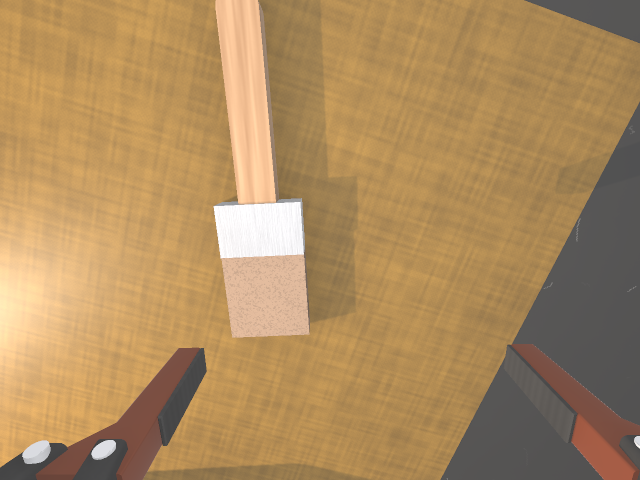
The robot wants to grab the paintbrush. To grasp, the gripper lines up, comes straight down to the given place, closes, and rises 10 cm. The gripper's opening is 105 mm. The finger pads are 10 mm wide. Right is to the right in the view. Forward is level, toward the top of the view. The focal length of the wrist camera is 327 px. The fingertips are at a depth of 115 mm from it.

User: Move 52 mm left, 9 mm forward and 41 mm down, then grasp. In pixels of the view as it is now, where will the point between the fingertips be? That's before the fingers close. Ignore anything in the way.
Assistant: (235, 285)

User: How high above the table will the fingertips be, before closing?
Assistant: 25 mm

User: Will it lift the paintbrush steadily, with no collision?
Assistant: No
